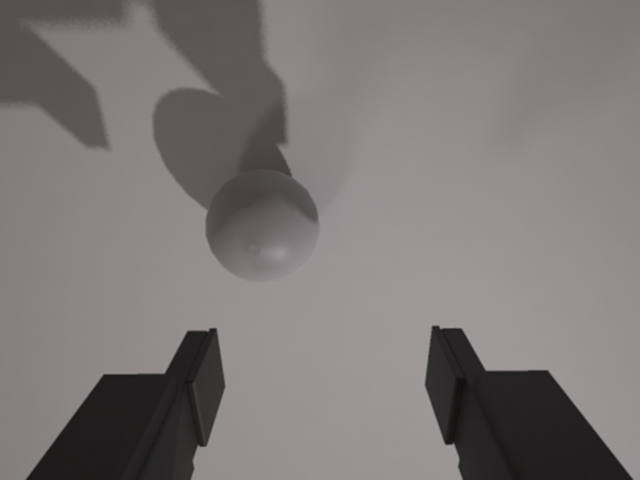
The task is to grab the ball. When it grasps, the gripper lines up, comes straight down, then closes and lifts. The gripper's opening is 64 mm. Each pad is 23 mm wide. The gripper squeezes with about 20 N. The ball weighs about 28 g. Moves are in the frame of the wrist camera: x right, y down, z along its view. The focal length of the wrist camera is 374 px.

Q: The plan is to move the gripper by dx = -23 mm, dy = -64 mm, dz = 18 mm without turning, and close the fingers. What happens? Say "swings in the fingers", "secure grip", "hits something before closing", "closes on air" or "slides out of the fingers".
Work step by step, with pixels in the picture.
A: Open fingertips: [170, 163] and [348, 161]
Their height above the table: 28 mm
Way in: clear.
The fingers overlap it by 10 mm from their tips.
They meet a corner or a slope.
That's too steep for friction to hold.
Answer: slides out of the fingers

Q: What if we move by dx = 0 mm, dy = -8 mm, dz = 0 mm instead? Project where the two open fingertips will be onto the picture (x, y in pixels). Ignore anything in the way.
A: [221, 332] and [427, 330]

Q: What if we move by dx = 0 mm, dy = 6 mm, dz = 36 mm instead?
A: [244, 343] and [402, 342]

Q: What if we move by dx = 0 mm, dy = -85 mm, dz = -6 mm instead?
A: [216, 75] and [433, 72]
